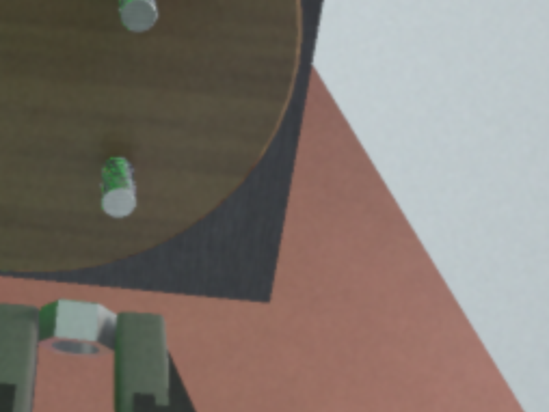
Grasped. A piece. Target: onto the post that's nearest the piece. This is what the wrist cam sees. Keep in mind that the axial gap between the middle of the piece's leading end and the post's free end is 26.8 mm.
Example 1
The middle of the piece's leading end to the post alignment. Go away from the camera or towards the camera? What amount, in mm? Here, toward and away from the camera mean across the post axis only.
0 mm

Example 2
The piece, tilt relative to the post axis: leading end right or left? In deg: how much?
4° right

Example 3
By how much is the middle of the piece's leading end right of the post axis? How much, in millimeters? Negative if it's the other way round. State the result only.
-6

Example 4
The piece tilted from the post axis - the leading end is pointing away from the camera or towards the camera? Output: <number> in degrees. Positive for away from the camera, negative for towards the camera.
-35

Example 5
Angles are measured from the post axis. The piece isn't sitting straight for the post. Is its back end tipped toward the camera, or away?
Away

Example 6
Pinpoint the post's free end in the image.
(118, 203)

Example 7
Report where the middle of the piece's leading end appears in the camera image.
(78, 309)

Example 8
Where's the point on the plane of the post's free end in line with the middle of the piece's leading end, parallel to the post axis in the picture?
(83, 201)
